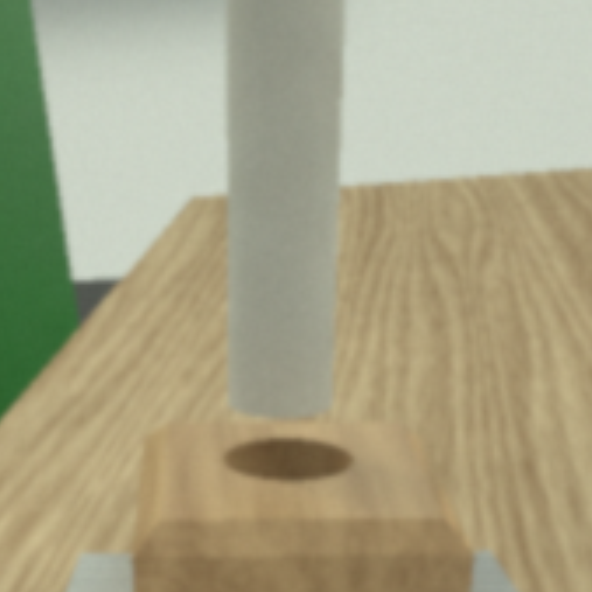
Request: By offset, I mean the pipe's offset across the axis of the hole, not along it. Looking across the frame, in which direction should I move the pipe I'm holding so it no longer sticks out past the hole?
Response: To the right.
